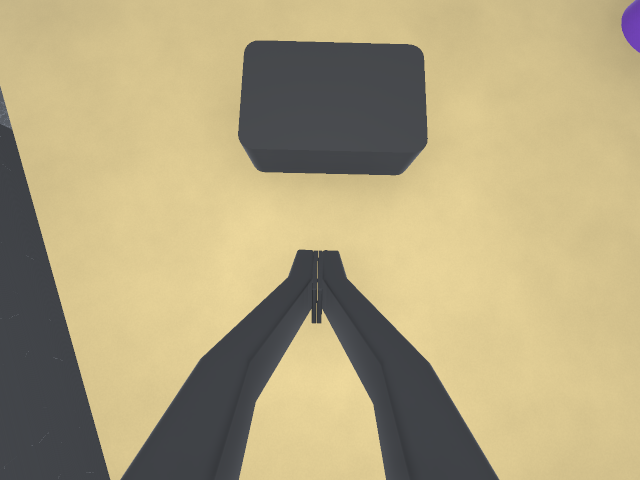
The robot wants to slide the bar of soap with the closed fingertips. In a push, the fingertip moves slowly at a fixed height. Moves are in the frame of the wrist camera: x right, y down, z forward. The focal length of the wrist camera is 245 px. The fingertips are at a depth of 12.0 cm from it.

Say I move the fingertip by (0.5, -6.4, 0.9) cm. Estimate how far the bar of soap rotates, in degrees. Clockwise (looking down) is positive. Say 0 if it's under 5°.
0

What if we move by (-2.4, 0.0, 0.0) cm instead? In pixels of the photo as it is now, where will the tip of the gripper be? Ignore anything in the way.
(269, 265)

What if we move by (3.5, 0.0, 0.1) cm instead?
(388, 265)

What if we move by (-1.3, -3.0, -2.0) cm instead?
(285, 198)
